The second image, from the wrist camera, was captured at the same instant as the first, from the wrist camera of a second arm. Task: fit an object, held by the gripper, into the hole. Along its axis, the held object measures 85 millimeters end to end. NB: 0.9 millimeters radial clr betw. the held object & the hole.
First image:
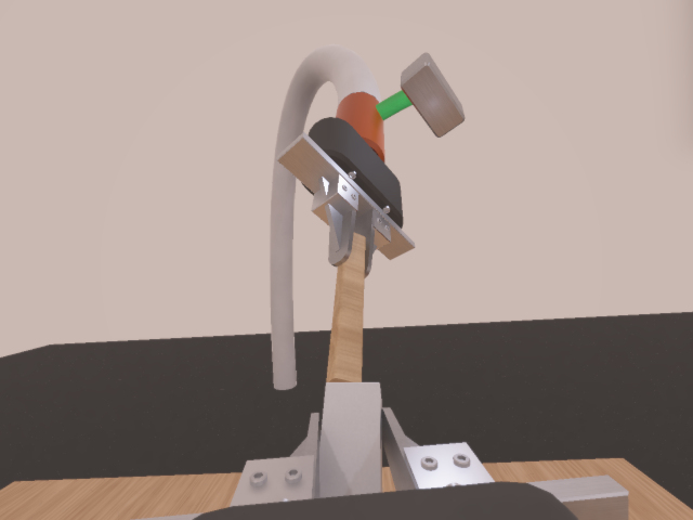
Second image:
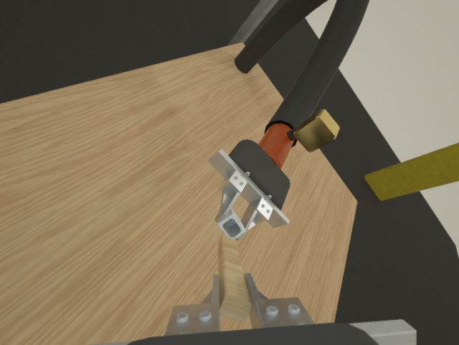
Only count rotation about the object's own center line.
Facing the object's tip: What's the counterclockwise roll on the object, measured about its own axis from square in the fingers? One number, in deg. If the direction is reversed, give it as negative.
22
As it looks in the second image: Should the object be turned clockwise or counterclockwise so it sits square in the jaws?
Counterclockwise
